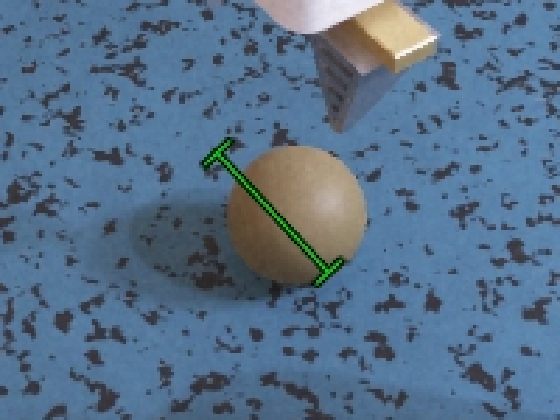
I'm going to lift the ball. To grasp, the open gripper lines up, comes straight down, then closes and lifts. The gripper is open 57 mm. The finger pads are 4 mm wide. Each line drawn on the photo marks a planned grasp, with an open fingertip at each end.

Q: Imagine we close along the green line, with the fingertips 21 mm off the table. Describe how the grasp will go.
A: It's held firmly, and lifts cleanly.
